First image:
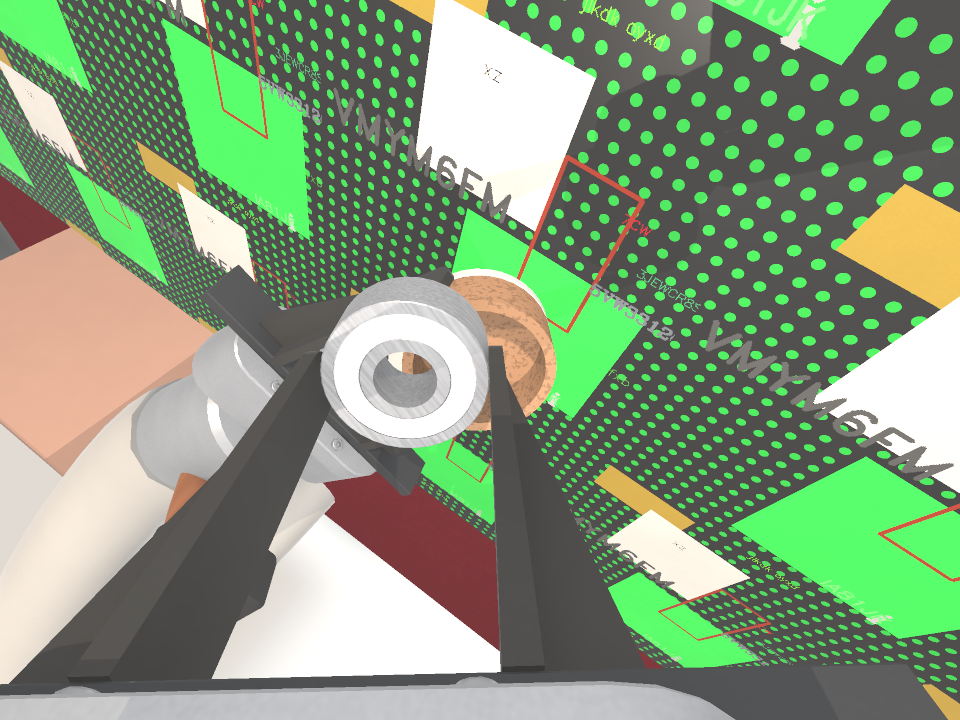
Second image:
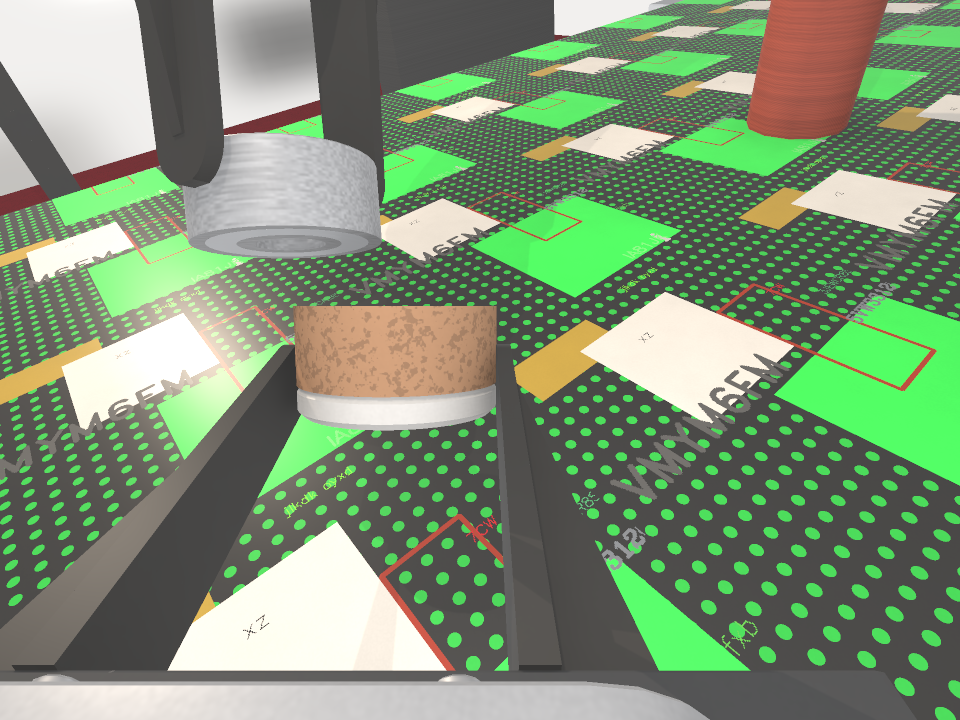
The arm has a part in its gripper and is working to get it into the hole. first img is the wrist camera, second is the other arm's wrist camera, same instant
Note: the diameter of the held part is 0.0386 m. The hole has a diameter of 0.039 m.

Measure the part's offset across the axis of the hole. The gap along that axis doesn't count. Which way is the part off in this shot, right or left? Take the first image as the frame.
It's off to the left.
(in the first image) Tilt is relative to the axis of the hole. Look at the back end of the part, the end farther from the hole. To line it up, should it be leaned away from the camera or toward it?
Away
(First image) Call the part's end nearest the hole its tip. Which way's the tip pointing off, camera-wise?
Away from the camera.
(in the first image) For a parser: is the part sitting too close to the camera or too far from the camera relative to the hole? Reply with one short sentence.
It is too close to the camera.
